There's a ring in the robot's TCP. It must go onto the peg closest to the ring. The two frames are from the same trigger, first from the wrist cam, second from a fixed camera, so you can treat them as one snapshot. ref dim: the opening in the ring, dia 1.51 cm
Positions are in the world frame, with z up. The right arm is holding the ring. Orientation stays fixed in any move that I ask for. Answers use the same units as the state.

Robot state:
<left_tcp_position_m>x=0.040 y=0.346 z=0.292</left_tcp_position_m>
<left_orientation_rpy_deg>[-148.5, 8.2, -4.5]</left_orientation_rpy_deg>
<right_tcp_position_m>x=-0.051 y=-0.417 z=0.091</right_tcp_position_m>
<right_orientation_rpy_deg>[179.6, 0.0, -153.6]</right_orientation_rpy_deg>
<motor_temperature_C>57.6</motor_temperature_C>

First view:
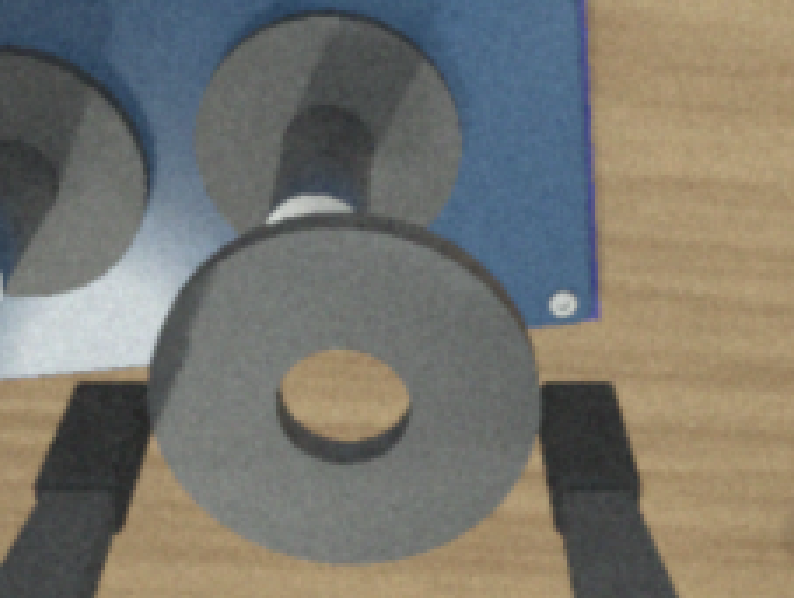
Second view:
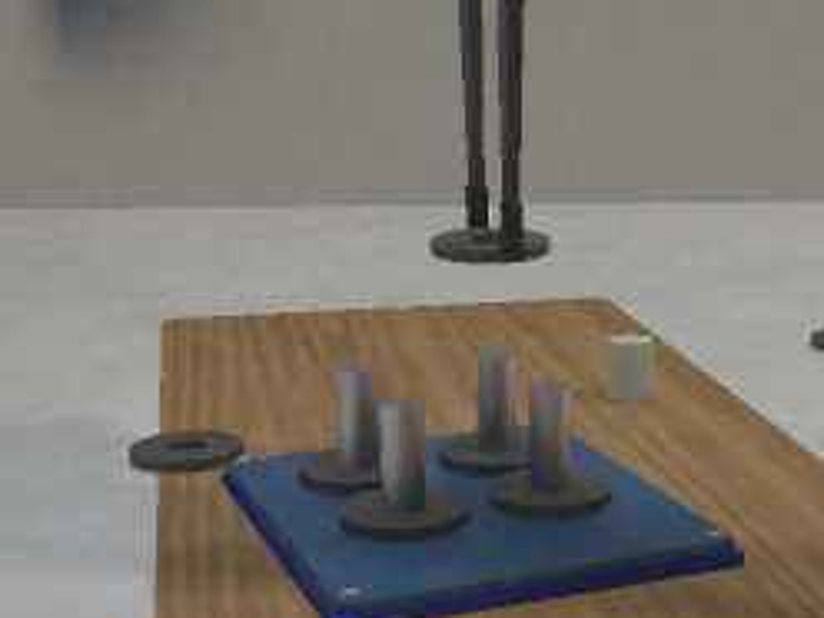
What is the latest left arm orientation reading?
[-148.5, 8.2, -4.5]

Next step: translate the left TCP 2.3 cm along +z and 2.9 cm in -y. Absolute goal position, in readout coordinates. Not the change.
x=0.040 y=0.317 z=0.315

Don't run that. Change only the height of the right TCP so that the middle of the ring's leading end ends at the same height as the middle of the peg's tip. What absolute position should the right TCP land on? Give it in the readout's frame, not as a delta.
x=-0.051 y=-0.417 z=0.053
